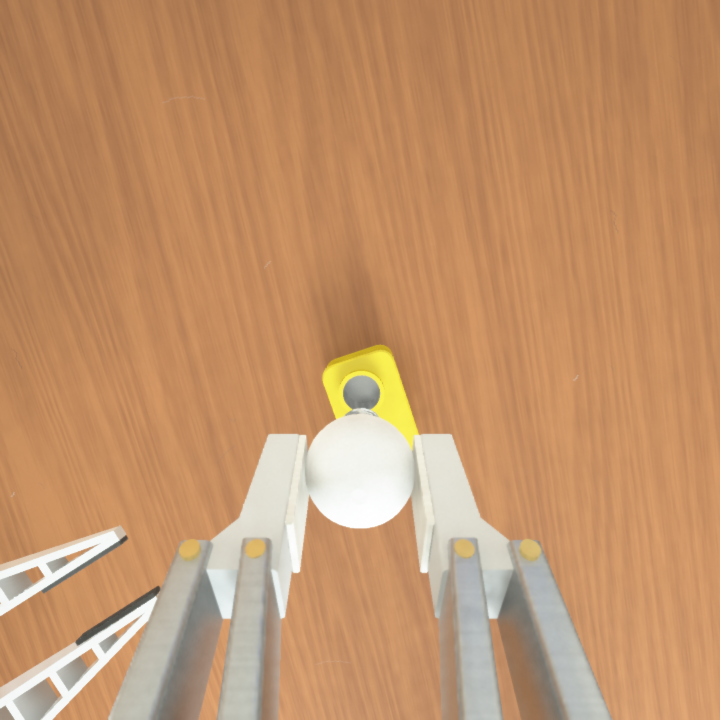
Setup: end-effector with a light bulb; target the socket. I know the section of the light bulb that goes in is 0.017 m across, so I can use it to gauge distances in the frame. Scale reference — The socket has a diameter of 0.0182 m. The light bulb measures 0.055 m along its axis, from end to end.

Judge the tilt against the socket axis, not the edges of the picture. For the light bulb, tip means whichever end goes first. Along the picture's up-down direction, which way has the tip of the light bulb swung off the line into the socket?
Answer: Upward
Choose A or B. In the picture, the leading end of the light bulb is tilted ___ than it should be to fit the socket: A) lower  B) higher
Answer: B
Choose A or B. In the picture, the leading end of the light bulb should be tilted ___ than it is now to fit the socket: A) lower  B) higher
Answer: A
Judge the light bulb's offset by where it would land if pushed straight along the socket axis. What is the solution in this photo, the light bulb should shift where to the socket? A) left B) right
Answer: A
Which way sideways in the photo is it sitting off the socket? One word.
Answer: right
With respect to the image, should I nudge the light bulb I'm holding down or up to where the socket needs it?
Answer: up
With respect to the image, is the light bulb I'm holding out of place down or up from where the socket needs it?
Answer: down
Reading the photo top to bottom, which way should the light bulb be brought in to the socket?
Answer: Toward the top
